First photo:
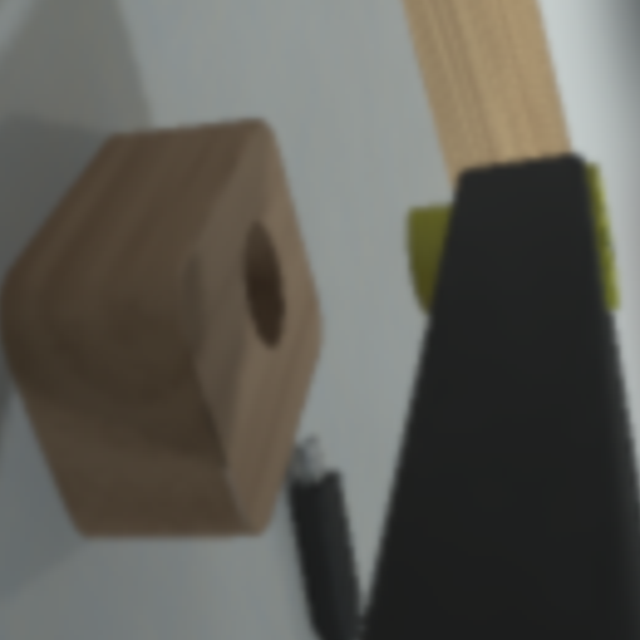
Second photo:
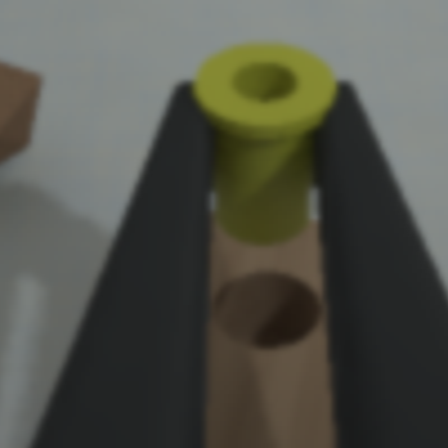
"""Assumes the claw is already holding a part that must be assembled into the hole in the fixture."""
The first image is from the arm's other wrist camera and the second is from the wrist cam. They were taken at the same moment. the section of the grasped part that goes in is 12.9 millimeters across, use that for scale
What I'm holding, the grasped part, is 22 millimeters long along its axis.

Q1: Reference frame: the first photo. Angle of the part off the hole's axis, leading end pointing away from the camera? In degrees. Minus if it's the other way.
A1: 0

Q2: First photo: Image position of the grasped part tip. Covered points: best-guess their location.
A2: x=418, y=261

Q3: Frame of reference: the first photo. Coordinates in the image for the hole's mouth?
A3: x=265, y=285

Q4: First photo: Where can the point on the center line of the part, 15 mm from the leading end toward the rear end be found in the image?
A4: x=546, y=244

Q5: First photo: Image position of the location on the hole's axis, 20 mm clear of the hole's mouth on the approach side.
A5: x=429, y=267

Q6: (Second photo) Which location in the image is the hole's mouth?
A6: x=267, y=309

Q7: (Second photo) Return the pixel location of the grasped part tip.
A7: x=262, y=213

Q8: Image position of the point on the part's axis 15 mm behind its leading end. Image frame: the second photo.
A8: x=264, y=127

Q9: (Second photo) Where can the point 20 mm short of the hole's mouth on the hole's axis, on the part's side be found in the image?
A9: x=269, y=209

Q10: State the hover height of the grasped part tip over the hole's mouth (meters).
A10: 0.0189

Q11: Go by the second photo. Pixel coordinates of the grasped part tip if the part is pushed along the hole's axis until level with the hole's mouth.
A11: x=261, y=307

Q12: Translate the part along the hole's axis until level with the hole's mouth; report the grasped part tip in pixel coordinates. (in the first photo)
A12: x=263, y=278
